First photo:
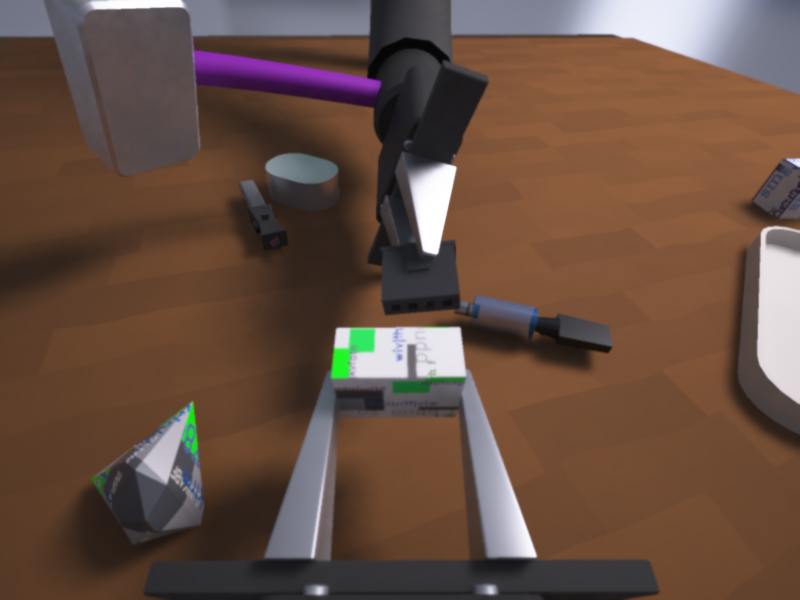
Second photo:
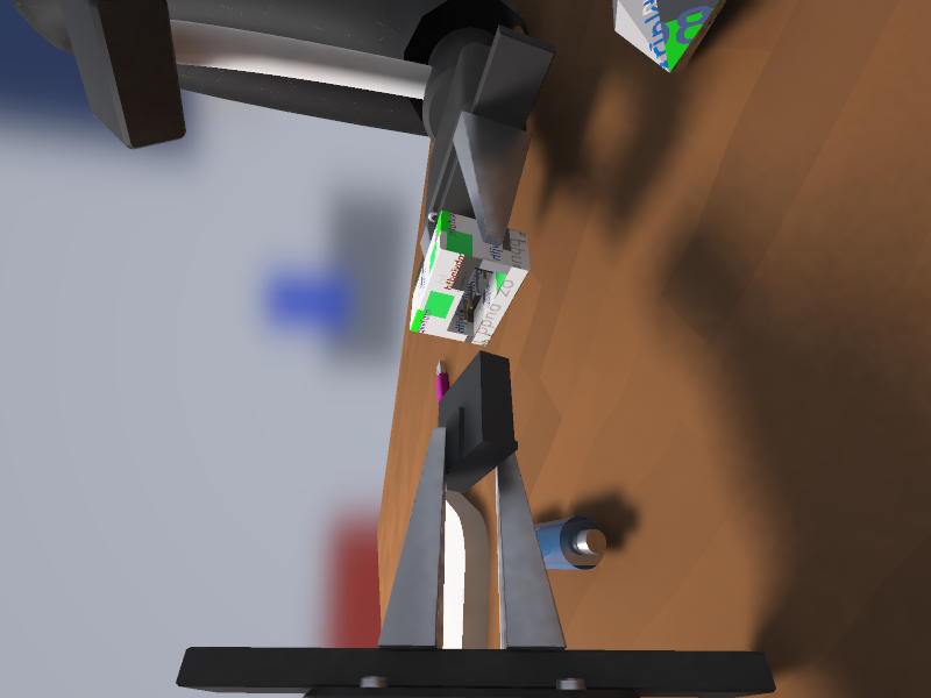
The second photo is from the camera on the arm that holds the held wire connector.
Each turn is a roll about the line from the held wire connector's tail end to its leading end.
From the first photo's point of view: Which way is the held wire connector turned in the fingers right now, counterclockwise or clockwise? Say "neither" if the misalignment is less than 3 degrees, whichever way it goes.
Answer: Counterclockwise
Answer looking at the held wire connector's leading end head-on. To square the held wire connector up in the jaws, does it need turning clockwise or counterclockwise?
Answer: Clockwise
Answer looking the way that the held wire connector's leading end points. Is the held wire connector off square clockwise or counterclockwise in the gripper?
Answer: Clockwise
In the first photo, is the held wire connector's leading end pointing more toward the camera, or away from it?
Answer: Toward
